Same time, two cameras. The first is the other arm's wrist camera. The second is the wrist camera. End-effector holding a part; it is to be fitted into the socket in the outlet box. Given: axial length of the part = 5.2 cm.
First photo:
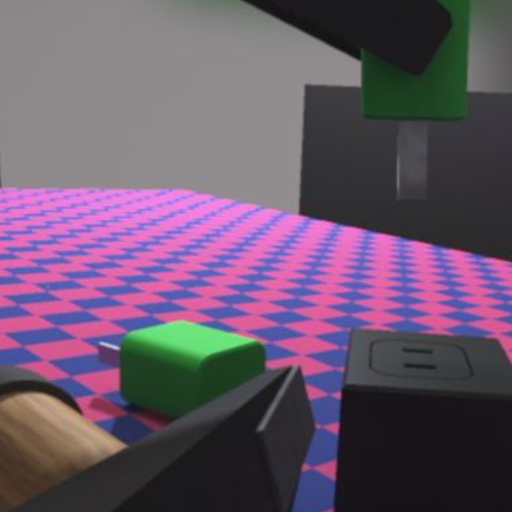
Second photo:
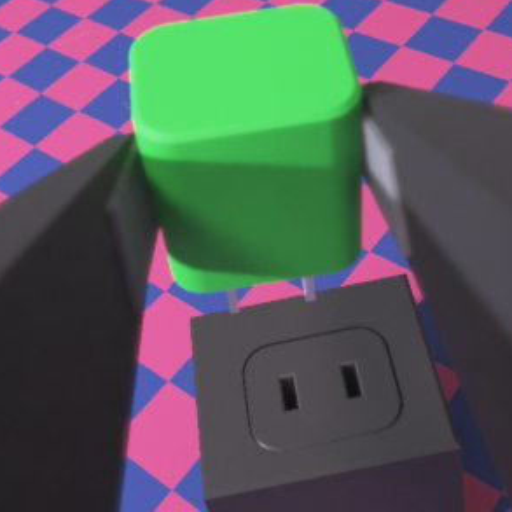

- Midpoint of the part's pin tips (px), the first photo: [411, 196]
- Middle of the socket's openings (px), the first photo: [419, 358]
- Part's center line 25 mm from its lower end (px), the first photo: [412, 85]
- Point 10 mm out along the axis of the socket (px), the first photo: [423, 318]
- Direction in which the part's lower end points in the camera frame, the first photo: [-0.02, 0.94, 0.33]
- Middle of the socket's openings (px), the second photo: [320, 385]
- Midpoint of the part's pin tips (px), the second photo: [270, 292]
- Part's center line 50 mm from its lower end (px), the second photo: [241, 74]
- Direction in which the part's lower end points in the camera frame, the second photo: [0.09, 0.72, 0.69]
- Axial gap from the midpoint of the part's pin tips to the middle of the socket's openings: 38.4 mm
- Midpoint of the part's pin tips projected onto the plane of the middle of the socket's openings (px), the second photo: [301, 413]
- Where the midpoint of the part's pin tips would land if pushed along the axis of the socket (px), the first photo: [398, 351]
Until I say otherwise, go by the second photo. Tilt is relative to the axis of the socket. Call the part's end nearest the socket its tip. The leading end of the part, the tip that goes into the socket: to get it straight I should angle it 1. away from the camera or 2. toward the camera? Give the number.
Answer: 2
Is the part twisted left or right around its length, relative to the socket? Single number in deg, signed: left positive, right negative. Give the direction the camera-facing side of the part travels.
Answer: 0.0
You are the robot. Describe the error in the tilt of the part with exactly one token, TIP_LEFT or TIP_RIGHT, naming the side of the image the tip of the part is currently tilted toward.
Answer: TIP_LEFT
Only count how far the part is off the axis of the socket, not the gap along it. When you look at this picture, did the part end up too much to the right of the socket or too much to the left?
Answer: left
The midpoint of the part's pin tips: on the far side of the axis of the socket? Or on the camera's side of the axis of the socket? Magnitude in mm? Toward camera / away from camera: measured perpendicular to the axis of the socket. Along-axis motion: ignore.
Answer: Camera's side, 5.0 mm
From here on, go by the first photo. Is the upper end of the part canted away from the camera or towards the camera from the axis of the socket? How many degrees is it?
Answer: Towards, 4.6°
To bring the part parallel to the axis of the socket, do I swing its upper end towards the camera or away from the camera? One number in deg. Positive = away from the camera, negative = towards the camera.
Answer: 4.6
